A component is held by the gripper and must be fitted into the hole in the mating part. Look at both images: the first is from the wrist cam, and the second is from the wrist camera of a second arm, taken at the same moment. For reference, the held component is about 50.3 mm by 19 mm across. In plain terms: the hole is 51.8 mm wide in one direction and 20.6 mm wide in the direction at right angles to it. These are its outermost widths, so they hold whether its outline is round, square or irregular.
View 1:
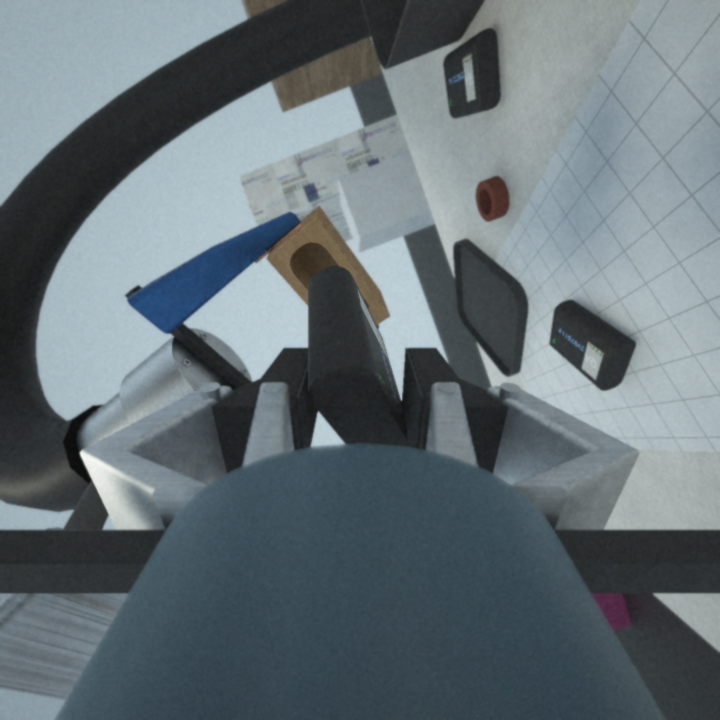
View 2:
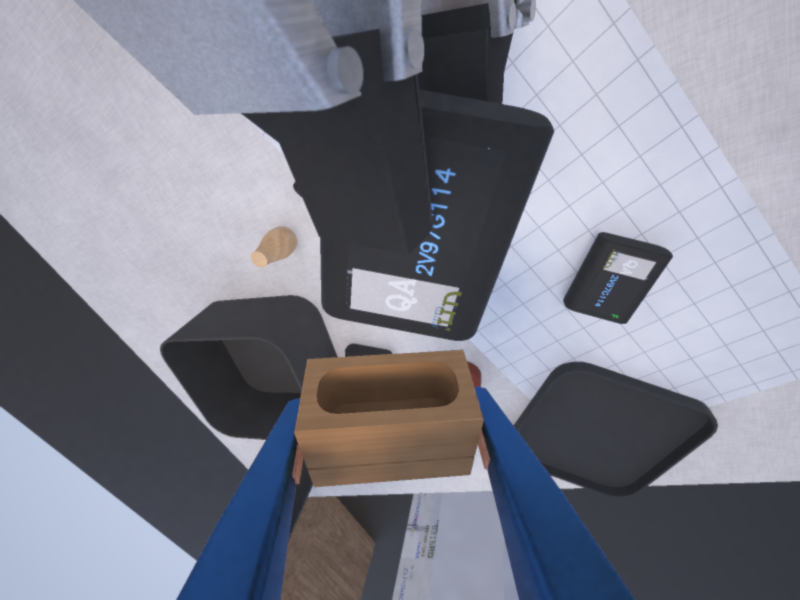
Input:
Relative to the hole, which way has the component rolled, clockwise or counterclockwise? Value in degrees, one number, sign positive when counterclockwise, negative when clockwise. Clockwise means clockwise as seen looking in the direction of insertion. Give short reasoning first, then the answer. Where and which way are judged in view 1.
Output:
Across its leading end, its midline runs from (331, 324) to (366, 309)
Matched to the hole, that would run from (333, 327) to (364, 306)
So it's rolled about 12° clockwise
=> -12
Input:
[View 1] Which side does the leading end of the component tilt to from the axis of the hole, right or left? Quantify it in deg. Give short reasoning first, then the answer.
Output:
Leading end at (348, 316)
50 mm back along its center line: (363, 400)
If it were straight, that would be at (356, 383)
The difference has a component of 5.9 px right
At about 3.15 px/mm, that's 5.9 / 3.15 = 1.9 mm
Its back end leans asin(1.9 / 50) = 2° that way, so its leading end points left
=> 2 deg left
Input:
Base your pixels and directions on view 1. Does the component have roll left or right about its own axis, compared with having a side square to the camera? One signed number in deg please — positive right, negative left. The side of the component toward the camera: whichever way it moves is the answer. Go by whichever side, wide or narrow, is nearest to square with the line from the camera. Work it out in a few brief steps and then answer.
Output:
Across its leading end, its midline runs from (331, 324) to (366, 309)
Square to the camera, that would run from (329, 320) to (367, 313)
So it's rolled about 16° left
=> -16
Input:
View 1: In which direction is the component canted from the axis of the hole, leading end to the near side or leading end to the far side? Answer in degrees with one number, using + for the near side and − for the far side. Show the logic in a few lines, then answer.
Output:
If it were straight, the component would be seen about 25° from end-on
It's seen about 33° from end-on
Its back end leans 33 - 25 = 8° to the far side, so its leading end points to the near side
=> 8
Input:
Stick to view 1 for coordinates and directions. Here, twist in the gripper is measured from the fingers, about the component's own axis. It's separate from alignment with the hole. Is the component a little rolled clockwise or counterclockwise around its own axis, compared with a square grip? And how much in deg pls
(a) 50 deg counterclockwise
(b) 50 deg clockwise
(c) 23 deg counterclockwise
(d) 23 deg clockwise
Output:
c
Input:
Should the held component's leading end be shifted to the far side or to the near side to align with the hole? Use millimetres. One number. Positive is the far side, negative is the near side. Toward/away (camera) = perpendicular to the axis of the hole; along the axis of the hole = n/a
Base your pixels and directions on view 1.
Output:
-1.6
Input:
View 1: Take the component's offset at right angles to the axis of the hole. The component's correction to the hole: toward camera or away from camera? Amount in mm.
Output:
Toward camera, 1.6 mm.
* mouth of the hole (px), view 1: (332, 289)
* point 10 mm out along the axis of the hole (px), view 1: (332, 296)
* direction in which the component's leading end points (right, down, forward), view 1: [-0.12, -0.64, 0.76]
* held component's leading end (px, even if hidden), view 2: (399, 311)
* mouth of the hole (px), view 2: (388, 386)
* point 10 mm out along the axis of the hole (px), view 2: (387, 368)
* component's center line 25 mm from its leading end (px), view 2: (411, 246)
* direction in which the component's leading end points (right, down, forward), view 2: [-0.13, 0.76, 0.64]
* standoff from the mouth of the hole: 31.8 mm
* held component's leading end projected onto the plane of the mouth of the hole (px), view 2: (400, 374)
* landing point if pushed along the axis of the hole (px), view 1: (345, 291)
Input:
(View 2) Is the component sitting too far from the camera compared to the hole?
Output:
Yes
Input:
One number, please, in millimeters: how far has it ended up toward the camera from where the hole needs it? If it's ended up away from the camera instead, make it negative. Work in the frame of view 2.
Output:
-5.0 mm
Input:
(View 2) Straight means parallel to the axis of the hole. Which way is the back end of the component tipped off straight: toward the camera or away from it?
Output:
The back end is tipped toward the camera.
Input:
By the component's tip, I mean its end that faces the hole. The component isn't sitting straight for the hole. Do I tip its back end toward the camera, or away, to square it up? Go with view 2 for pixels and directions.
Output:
Away
